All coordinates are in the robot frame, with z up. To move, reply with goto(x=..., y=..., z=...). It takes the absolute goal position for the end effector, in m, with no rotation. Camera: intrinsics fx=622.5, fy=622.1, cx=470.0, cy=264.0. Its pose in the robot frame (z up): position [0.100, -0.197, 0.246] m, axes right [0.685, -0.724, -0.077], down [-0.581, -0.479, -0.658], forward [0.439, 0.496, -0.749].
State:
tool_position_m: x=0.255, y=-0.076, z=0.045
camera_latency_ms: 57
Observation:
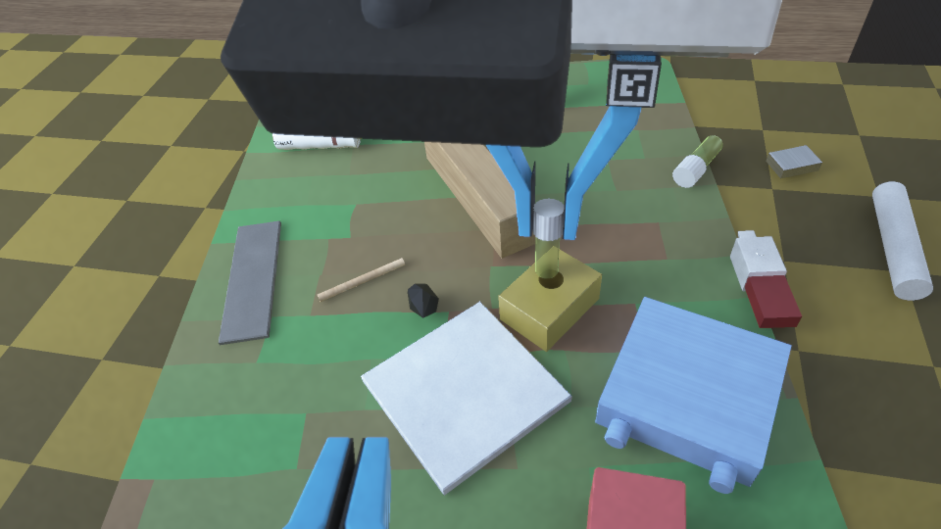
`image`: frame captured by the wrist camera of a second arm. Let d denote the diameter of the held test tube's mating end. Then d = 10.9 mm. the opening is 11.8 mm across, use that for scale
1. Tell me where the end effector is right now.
x=0.255, y=-0.076, z=0.045
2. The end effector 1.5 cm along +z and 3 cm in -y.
goto(x=0.255, y=-0.106, z=0.060)
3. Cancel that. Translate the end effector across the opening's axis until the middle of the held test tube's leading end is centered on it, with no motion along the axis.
goto(x=0.253, y=-0.080, z=0.045)
